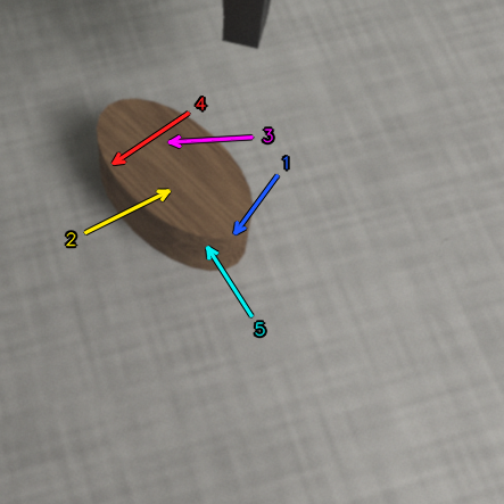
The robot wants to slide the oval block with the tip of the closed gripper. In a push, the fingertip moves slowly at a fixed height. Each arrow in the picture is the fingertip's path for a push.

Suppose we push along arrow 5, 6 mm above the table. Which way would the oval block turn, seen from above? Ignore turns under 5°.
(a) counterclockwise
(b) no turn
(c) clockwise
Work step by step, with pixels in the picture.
The push goes from (251, 315) to (208, 248).
In the picture, it goes mostly up.
The center of mass is at (172, 183). Projected to the push's height, it's at (172, 194).
The push's line passes through the center of mass.
Pushing up, through the center of mass, slides it with almost no turn.
Answer: b
